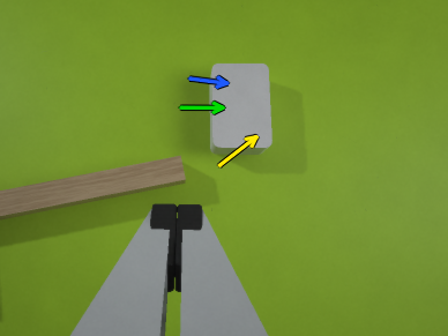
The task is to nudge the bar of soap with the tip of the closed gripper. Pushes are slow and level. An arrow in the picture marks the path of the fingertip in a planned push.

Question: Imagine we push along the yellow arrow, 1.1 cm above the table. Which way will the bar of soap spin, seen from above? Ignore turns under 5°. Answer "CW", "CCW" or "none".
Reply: CCW
